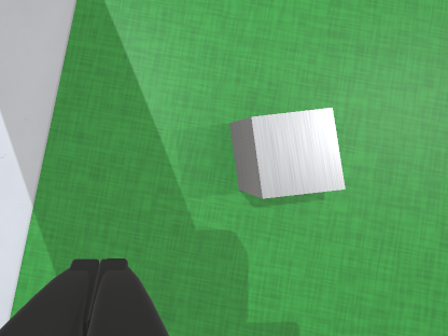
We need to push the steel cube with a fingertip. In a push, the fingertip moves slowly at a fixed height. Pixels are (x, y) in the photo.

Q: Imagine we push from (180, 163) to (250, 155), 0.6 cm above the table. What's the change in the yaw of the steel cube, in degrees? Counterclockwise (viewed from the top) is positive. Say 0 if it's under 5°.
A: 0
